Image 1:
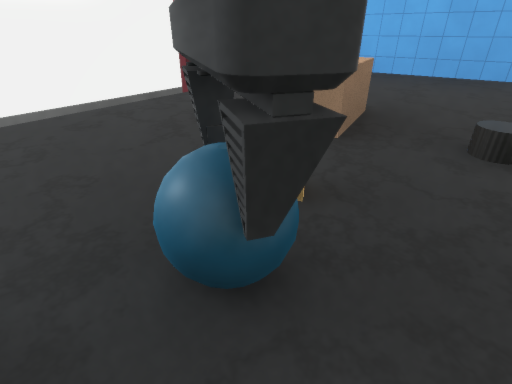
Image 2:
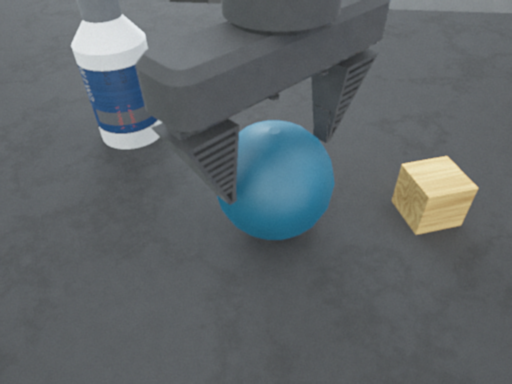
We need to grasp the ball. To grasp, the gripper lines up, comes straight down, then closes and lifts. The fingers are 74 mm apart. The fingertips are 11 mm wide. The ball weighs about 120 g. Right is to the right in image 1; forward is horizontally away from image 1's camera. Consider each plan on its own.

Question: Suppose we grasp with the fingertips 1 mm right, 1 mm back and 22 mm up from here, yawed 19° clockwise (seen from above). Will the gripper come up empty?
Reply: Yes.

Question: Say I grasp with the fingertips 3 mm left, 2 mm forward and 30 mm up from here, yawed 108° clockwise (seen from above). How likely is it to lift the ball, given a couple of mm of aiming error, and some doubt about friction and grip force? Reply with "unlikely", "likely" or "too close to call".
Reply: unlikely

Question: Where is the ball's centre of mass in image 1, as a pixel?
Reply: (227, 214)

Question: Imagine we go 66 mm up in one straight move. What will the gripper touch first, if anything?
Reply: Nothing

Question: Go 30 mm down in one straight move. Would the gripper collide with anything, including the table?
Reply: Yes
